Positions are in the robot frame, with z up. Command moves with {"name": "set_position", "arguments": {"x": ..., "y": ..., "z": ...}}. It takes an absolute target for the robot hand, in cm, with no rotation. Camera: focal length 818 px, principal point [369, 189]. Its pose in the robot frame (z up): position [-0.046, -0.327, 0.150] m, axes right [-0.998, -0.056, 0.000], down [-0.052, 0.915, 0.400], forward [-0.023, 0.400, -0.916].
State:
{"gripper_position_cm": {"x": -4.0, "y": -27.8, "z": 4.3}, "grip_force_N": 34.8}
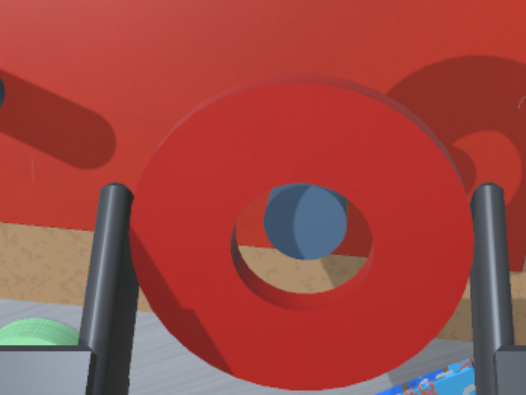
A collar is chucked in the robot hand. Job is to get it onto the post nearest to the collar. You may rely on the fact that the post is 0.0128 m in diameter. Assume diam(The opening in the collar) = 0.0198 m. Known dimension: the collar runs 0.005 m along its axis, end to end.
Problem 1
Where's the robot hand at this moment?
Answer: {"x": -4.0, "y": -27.8, "z": 4.3}
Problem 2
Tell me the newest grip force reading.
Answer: 34.8 N
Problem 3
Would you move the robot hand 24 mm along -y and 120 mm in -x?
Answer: {"name": "set_position", "arguments": {"x": -16.0, "y": -30.2, "z": 4.3}}
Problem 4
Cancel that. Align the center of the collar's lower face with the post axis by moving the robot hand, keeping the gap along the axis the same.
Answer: {"name": "set_position", "arguments": {"x": -4.0, "y": -27.5, "z": 4.3}}
